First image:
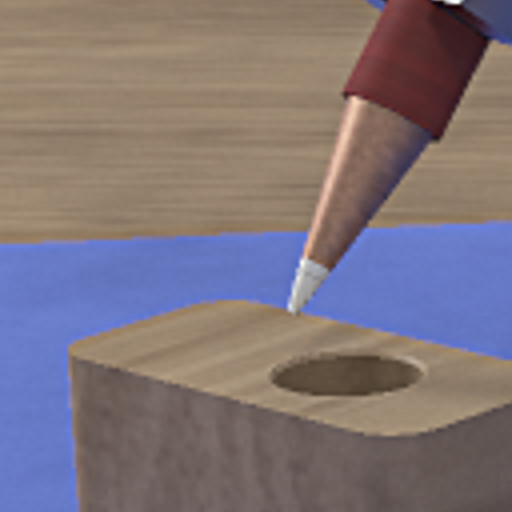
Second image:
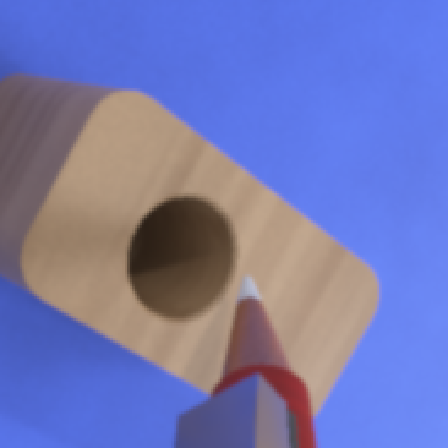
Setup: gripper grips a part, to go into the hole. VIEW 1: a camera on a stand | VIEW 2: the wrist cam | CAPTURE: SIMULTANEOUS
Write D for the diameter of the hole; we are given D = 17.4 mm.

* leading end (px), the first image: (292, 313)
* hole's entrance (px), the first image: (348, 372)
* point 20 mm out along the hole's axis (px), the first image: (341, 206)
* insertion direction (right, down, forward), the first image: [0.07, 0.96, 0.26]
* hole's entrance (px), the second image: (183, 259)
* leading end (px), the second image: (246, 279)
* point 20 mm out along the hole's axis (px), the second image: (256, 289)
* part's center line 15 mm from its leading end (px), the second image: (253, 348)
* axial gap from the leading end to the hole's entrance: 6 mm
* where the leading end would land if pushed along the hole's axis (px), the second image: (223, 270)
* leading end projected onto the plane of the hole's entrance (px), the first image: (294, 366)
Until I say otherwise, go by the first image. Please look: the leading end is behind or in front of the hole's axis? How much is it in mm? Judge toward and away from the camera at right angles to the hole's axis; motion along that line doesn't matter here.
behind, 4 mm
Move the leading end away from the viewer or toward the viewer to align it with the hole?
toward
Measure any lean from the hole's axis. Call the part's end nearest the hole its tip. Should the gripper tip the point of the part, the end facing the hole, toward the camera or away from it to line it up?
Away from it
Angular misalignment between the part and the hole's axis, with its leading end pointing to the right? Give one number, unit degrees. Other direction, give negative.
-29
